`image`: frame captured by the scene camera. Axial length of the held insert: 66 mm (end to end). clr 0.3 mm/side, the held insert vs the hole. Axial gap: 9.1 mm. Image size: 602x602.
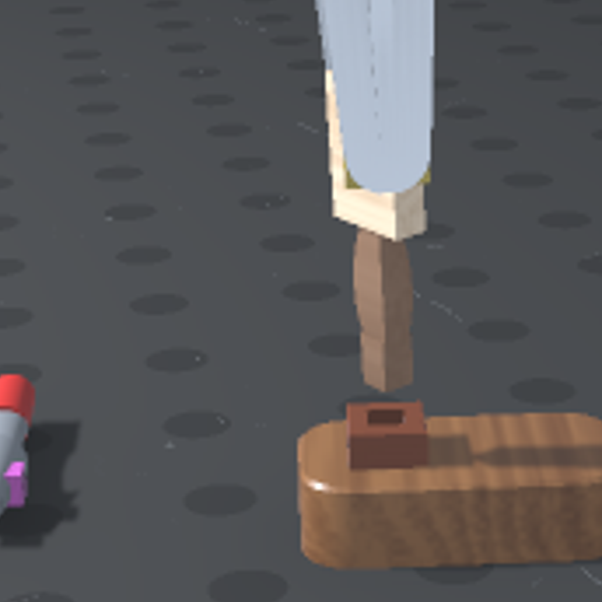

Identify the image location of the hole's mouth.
[386, 417]
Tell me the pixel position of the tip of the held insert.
[388, 382]
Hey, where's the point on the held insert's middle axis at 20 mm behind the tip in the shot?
[383, 293]
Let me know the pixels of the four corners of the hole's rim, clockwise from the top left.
[366, 410], [403, 409], [406, 424], [368, 425]
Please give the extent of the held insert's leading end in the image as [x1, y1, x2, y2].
[363, 372, 413, 393]
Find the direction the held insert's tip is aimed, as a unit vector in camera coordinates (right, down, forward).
[0.06, 0.95, 0.31]
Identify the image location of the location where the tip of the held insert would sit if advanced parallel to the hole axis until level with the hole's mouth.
[389, 423]
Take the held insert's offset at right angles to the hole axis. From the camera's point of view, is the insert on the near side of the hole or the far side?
The near side.
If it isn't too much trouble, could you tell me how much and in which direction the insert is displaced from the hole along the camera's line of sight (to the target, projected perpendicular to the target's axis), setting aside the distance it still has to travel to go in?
3.3 mm toward the camera
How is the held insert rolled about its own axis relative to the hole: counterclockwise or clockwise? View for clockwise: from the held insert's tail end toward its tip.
counterclockwise
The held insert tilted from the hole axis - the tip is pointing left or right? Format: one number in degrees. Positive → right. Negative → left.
+2
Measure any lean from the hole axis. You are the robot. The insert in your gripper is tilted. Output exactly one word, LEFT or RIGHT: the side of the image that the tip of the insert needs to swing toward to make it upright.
LEFT
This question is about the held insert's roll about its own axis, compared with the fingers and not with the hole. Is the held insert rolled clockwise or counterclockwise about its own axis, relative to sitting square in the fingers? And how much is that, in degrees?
Can't tell exactly from this view: probably between 9° clockwise and 37° counterclockwise. A closer look or another angle would help.
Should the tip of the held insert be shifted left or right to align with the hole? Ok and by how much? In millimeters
0.7 mm left
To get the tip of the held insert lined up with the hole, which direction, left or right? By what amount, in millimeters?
0.7 mm left
